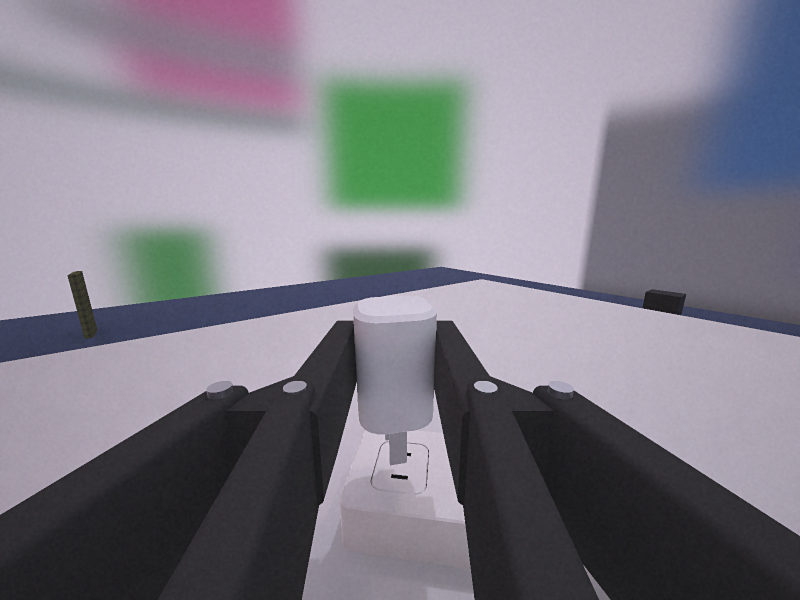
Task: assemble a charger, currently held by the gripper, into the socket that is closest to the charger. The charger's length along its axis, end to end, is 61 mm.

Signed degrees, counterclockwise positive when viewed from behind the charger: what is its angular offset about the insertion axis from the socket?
+18
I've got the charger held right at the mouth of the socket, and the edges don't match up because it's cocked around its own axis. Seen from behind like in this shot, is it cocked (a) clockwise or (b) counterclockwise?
b
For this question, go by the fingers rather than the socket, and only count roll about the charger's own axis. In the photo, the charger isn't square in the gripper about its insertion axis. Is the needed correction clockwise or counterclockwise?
Clockwise
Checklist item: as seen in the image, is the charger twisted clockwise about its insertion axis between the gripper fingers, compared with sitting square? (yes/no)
No
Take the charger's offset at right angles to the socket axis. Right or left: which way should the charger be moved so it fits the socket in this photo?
right
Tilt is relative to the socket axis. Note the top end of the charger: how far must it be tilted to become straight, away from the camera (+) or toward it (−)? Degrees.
3°
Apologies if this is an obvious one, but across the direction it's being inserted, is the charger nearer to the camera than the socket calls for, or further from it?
nearer
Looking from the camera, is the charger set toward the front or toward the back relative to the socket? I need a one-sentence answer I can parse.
It is set toward the front.
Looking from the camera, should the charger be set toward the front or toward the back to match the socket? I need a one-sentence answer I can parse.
It should be set toward the back.
